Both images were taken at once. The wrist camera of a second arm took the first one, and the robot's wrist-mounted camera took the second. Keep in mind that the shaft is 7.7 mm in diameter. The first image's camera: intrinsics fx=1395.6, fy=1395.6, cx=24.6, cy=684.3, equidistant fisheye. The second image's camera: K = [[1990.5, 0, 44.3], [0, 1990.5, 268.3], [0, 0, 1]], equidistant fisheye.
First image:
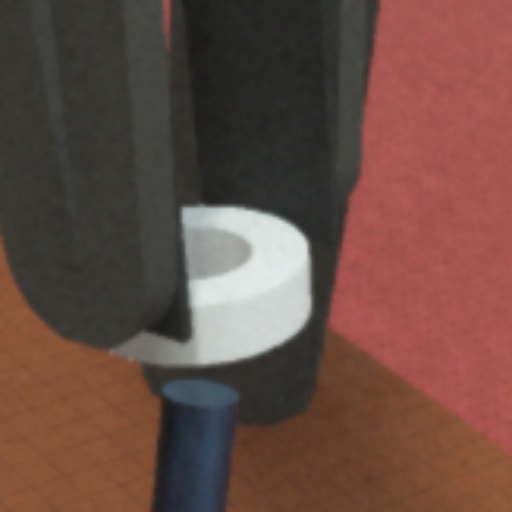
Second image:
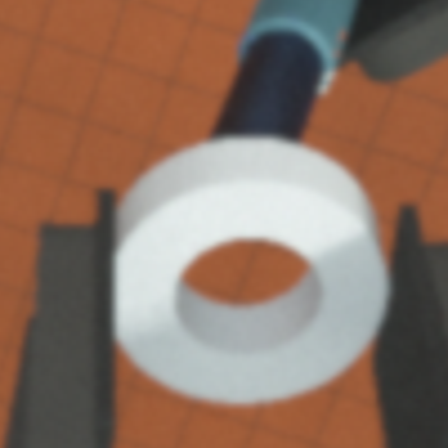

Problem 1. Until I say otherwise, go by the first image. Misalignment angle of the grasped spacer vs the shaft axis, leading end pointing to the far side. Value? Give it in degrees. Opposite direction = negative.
11.8
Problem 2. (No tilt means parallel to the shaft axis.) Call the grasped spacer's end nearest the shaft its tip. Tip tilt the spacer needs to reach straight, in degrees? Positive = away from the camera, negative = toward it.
-11.8°
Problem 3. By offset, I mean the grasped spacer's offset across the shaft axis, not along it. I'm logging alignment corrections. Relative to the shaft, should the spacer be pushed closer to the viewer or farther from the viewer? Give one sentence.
It should be pushed farther from the viewer.
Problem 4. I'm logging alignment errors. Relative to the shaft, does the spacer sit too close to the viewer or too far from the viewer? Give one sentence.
It sits too close to the viewer.
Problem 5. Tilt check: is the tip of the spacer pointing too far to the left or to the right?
right
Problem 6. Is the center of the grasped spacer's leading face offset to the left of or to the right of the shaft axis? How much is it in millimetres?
Left, 1 mm
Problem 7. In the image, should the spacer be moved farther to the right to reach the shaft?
Yes
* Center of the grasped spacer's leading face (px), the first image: (196, 310)
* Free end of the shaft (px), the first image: (200, 393)
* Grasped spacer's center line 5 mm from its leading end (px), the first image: (192, 263)
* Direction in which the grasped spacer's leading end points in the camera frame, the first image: [0.14, 0.73, 0.67]
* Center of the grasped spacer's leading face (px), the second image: (243, 249)
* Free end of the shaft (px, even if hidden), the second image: (238, 185)
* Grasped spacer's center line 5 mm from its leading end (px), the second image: (247, 288)
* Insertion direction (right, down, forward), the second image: [0.28, -0.56, 0.78]
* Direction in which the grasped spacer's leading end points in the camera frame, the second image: [0.02, -0.60, 0.80]
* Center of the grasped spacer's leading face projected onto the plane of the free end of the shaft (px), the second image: (264, 189)
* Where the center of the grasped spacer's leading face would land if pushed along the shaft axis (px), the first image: (187, 398)
